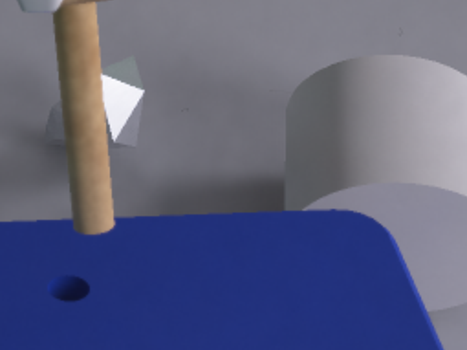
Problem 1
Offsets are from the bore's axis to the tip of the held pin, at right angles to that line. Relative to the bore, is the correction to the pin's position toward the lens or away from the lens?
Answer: Away from the lens
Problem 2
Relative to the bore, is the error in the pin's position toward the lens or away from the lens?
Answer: Toward the lens
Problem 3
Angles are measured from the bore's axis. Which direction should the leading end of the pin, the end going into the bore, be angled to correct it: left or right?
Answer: left
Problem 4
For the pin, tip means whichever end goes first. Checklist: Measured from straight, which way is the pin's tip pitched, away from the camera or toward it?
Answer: The tip is pitched 11° toward the camera.
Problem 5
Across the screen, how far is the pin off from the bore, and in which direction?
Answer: 2.8 mm to the right
